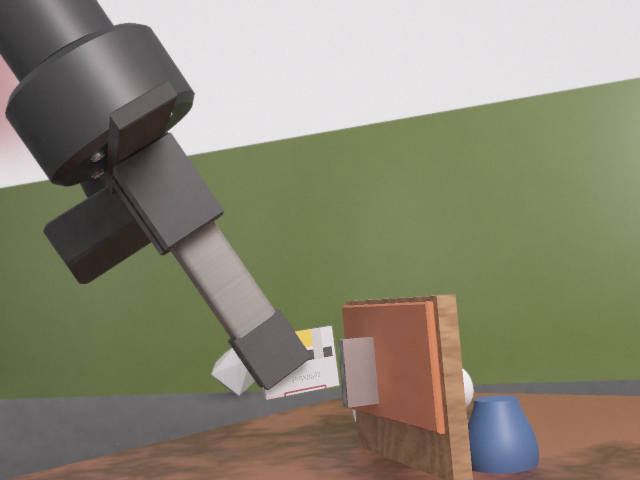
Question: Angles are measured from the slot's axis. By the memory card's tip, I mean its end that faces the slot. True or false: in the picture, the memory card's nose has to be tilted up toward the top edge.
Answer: False
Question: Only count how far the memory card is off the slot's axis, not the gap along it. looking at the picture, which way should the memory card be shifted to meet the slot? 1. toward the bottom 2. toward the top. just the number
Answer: 1
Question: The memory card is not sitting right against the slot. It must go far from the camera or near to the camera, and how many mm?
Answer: Far from the camera, by 6 mm.
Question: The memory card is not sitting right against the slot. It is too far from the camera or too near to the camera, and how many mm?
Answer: Too near to the camera, by 6 mm.
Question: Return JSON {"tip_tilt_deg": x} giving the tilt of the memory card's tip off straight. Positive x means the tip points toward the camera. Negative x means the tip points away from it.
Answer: {"tip_tilt_deg": -5}
